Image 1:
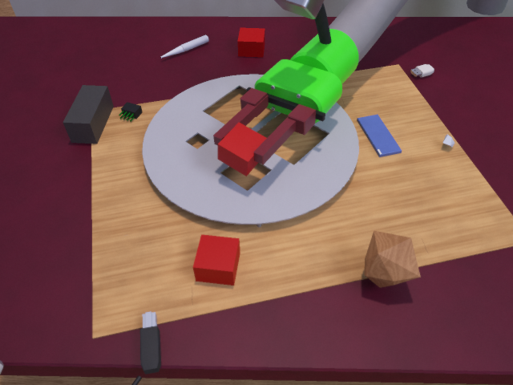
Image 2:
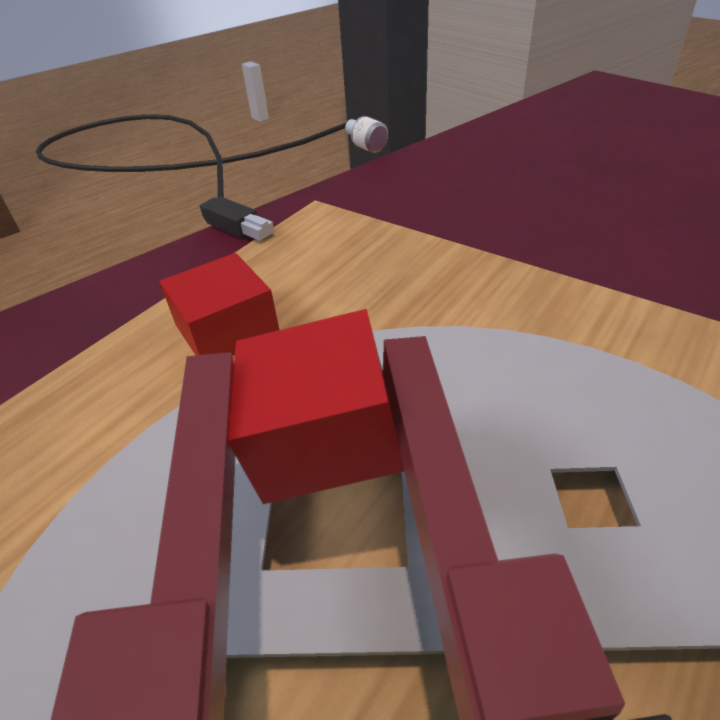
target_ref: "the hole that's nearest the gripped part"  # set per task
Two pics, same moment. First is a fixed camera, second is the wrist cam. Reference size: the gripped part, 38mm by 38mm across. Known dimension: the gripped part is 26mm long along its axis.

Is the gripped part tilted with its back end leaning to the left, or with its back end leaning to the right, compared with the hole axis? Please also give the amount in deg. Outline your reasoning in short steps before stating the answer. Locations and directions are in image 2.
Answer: Lower end at [328, 433]
20 mm back along its center line: [309, 383]
If it were straight, that would be at [321, 384]
The difference has a component of 11.2 px to the left
At about 3.86 px/mm, that's 11.2 / 3.86 = 2.9 mm
Its back end leans asin(2.9 / 20) = 8° that way, so its lower end points to the right
Answer: 8° left
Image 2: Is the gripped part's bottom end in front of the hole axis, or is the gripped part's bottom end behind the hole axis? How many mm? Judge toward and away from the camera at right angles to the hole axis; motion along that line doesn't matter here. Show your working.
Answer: Image 2: lower end at [328, 433], hole at [336, 504]
Image 1: lower end at [242, 156], hole at [246, 171]
Let g be the gap along the axis, d the offset away from image 2's camera, and s the offset to the right in image 2
s ≈ 0.9 mm
In image 2 it looks 19.4 mm out along the axis: 0.54 g + 0.84 d = 19.4
In image 1 it looks 16.3 mm out along the axis: 0.69 g - 0.6 d + 0.4 s = 16.3
Solving: g = 27.7 mm, d = 5.3 mm
Answer: 5.3 mm behind
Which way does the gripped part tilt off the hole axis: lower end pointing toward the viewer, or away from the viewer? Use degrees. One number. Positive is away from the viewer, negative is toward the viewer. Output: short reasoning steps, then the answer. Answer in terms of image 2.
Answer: If it were straight, the gripped part would be seen about 40° from end-on
It's seen about 44° from end-on
Its back end leans 44 - 40 = 4° away from the viewer, so its lower end points toward the viewer
Answer: -4
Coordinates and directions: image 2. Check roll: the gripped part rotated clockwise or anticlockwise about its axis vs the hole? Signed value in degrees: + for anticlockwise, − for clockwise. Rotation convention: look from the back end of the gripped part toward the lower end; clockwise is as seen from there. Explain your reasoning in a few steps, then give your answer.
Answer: Across its lower end, its midline runs from [264, 449] to [393, 418]
Matched to the hole, that would run from [264, 442] to [394, 424]
So it's rolled about 7° anticlockwise
Answer: +7
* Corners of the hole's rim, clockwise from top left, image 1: [219, 172], [244, 153], [271, 169], [247, 190]
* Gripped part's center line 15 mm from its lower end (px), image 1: [242, 147]
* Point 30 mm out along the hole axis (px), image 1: [245, 152]
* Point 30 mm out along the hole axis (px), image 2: [326, 443]
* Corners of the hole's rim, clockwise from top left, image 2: [277, 452], [400, 447], [408, 566], [260, 570]
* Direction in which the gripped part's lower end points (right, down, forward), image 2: [0.21, 0.74, 0.64]
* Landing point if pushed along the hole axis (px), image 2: [337, 489]
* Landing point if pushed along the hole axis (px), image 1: [242, 173]
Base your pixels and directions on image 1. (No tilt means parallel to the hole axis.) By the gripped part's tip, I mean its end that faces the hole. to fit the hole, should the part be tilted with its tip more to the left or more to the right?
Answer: right
